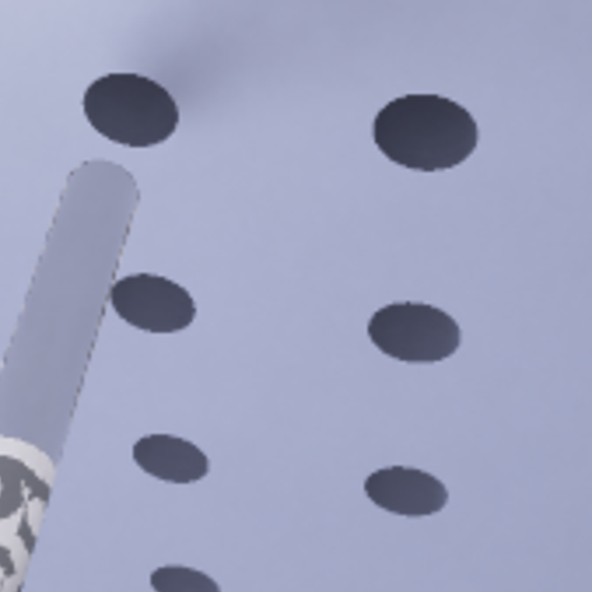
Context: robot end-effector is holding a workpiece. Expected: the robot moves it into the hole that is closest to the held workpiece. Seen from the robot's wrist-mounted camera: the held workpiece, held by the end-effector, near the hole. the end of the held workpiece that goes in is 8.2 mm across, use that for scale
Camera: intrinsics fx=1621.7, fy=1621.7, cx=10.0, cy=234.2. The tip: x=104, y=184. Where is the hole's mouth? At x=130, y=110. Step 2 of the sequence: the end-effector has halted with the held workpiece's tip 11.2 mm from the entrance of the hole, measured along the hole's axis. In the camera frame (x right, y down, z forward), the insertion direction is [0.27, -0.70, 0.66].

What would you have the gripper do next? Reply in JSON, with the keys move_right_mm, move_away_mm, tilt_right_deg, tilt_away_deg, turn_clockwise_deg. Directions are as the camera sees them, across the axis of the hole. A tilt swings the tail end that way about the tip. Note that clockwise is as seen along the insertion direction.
{"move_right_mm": 0.1, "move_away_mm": -1.1, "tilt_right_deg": 0, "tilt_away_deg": 1, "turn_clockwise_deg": 0}
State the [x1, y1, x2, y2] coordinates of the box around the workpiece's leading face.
[71, 159, 137, 209]
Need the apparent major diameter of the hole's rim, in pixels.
97 px
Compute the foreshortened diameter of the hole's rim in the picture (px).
71 px
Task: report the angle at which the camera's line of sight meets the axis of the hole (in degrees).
43°
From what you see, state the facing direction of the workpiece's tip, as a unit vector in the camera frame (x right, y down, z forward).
[0.26, -0.69, 0.67]
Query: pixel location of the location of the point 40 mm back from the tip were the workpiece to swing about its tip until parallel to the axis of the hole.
x=3, y=481
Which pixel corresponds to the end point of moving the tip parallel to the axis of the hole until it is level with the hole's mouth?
x=127, y=116
